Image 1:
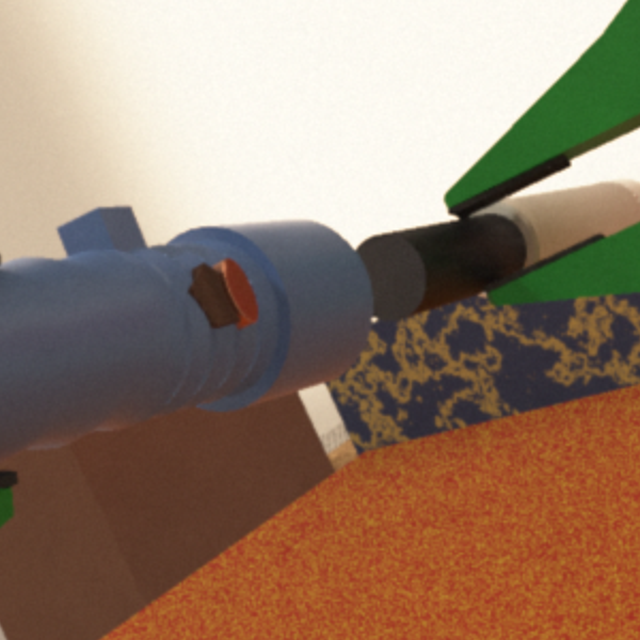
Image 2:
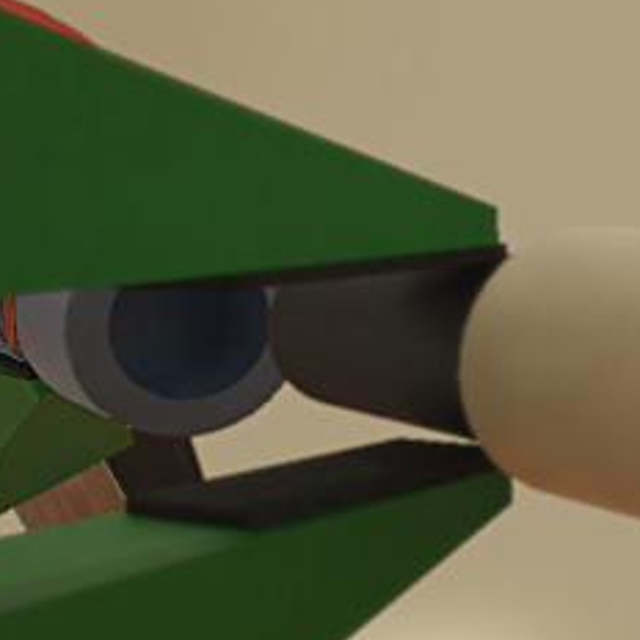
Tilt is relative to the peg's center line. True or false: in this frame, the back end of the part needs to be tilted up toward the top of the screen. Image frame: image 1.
False

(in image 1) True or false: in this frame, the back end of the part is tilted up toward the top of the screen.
True

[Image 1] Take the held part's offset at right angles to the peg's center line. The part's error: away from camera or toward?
Toward the camera.

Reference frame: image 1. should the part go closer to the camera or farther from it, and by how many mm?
farther from the camera, 3.5 mm
